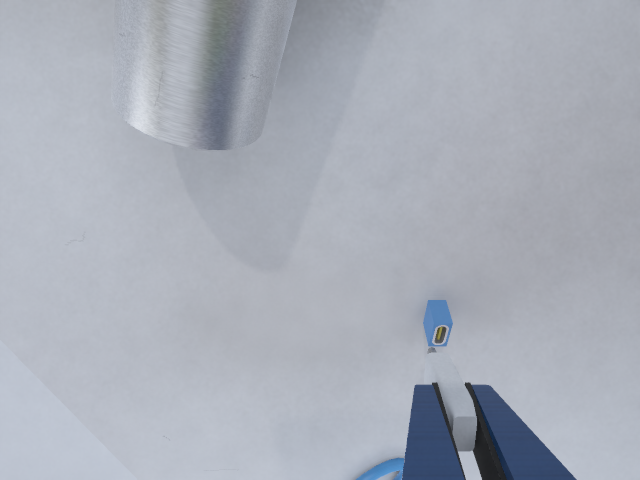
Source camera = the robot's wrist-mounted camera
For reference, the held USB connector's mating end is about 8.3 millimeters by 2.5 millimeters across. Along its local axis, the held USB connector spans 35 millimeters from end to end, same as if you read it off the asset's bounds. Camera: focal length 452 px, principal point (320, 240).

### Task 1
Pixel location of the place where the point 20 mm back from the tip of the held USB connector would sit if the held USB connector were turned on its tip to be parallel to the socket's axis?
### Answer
(444, 417)

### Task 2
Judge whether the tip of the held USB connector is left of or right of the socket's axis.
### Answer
Left

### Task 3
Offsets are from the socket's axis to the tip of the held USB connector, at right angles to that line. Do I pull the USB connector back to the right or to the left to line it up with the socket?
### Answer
right

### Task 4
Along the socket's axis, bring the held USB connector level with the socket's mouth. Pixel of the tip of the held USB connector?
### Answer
(425, 335)

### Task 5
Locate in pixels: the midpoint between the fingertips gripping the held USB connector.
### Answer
(448, 395)

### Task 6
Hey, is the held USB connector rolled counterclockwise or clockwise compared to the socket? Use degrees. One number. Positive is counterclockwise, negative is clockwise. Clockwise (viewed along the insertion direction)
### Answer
0.0

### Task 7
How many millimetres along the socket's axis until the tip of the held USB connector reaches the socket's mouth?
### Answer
9.2 mm

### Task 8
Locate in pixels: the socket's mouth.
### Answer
(440, 335)

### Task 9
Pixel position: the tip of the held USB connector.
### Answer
(430, 358)

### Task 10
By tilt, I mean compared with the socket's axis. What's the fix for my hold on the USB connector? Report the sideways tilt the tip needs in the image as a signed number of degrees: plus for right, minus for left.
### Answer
6.4°

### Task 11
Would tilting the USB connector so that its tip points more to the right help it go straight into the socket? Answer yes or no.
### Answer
yes

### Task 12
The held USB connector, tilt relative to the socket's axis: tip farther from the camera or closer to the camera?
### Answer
Farther

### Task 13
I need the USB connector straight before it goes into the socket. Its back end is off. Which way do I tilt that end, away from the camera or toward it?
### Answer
Away from the camera.

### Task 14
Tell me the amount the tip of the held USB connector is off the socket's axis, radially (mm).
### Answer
4.9
